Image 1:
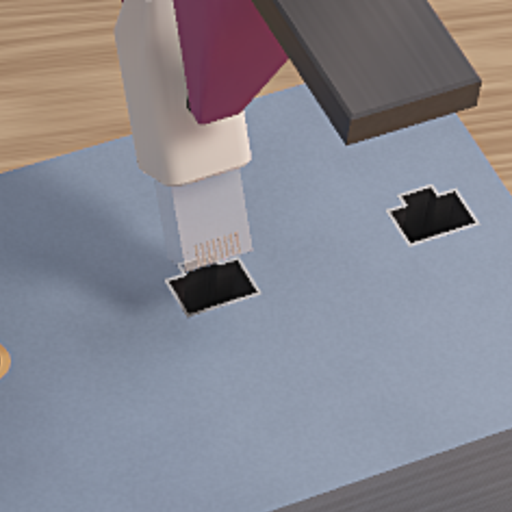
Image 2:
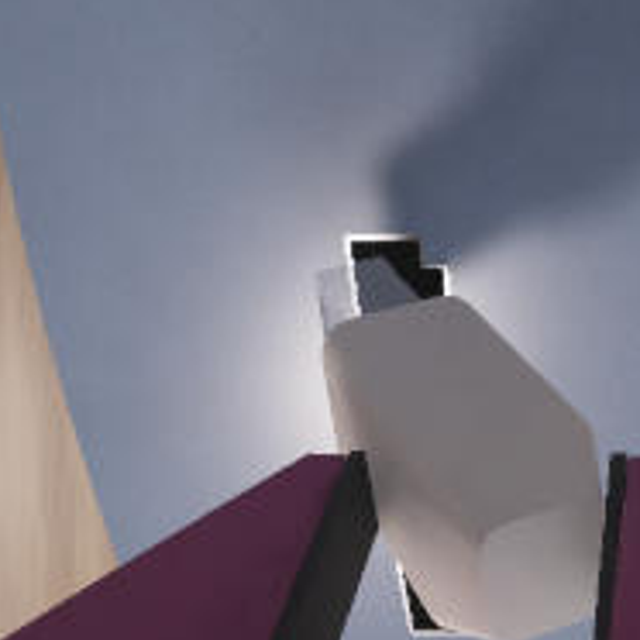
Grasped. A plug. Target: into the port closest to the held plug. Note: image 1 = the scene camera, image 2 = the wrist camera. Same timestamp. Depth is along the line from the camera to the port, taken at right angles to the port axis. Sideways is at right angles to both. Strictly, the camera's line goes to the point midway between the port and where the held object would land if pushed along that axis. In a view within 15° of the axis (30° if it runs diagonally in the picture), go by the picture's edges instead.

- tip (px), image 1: [210, 256]
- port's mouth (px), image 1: [213, 287]
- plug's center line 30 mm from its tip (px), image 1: [179, 72]
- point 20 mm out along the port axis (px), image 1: [225, 203]
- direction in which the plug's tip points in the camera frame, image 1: [0.11, 0.85, 0.51]
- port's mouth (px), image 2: [390, 294]
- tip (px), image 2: [355, 319]
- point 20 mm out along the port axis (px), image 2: [339, 393]
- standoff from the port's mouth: 9.5 mm
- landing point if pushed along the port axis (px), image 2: [378, 277]
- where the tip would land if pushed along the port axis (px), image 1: [205, 295]
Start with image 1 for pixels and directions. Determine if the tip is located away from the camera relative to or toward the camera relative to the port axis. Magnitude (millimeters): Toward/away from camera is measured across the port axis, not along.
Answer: toward, 1.9 mm
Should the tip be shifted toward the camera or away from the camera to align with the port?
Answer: away
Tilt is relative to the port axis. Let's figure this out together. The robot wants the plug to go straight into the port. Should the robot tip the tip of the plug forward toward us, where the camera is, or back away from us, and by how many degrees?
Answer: Back away from us, 26 degrees.
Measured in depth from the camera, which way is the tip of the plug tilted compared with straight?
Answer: Toward the camera
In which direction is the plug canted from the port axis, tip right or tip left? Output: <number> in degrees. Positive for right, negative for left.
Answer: 17
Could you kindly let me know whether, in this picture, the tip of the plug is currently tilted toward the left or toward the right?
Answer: The tip is tilted toward the right.
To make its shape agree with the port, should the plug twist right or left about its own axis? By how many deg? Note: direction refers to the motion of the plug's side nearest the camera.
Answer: 0°
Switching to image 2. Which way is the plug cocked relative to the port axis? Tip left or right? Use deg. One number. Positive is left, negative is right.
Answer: 25
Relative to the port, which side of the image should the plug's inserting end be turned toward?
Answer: Right
